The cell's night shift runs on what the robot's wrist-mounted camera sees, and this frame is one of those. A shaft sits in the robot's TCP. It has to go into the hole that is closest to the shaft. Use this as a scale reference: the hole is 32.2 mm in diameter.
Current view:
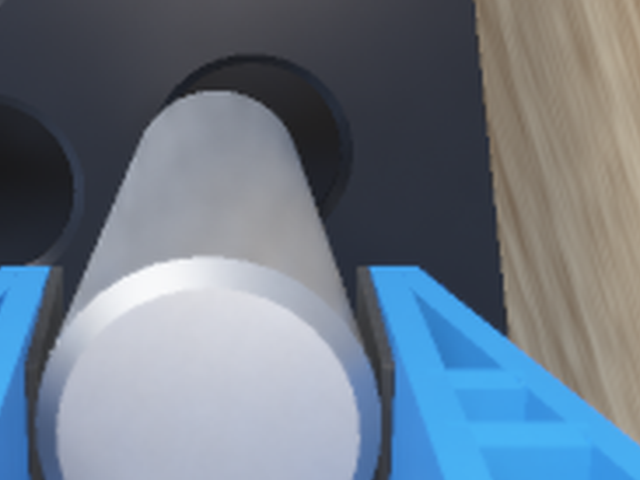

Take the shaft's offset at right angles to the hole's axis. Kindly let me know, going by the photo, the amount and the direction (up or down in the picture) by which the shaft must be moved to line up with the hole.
Up, 2 mm
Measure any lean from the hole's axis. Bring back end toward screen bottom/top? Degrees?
Toward screen bottom, 5.7°
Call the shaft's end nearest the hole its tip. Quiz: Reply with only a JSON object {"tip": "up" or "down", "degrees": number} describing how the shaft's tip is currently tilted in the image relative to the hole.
{"tip": "down", "degrees": 5.7}
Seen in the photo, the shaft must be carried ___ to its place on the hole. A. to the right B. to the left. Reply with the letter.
A
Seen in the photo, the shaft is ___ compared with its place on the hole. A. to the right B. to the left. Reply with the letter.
B
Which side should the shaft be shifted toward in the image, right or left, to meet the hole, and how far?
Right, 6 mm
